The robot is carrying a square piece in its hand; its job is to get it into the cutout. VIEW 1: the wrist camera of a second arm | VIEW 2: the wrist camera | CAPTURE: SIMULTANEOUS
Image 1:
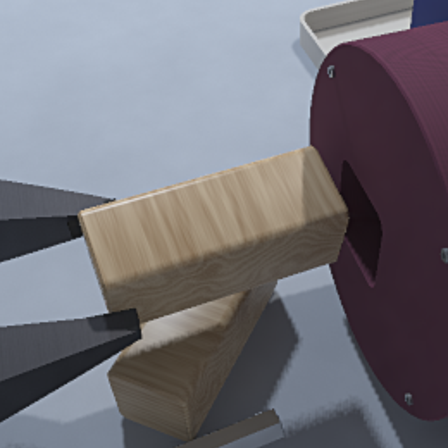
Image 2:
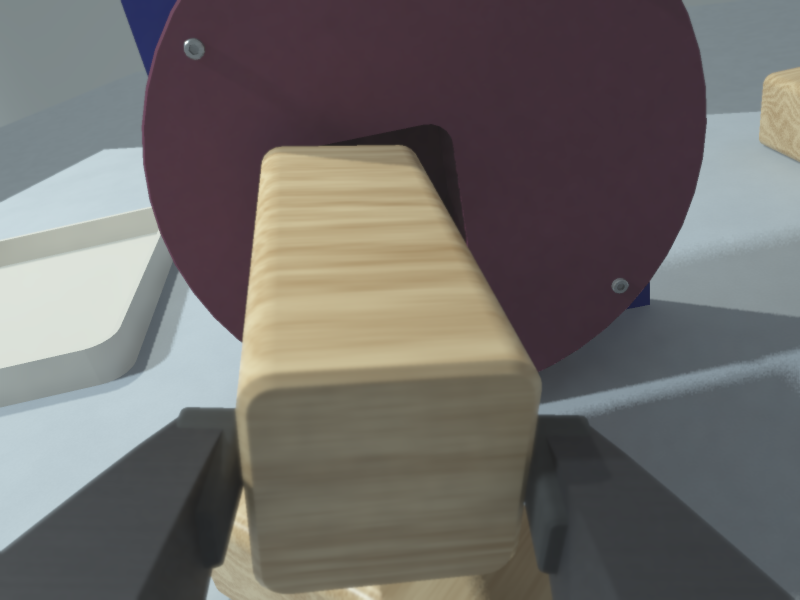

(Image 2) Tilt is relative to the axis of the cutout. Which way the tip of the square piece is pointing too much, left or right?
It points too much to the left.
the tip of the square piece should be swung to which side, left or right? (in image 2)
right
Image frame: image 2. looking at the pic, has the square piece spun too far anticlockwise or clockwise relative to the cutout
clockwise
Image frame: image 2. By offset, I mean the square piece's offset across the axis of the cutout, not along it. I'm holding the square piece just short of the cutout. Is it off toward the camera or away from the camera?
It's off toward the camera.
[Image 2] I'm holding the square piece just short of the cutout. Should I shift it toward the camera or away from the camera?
I should shift it away from the camera.
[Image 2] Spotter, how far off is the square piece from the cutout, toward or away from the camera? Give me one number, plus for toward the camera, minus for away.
+3 mm
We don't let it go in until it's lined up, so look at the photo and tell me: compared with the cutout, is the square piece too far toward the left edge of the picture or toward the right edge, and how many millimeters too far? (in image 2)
Toward the left edge, 11 mm
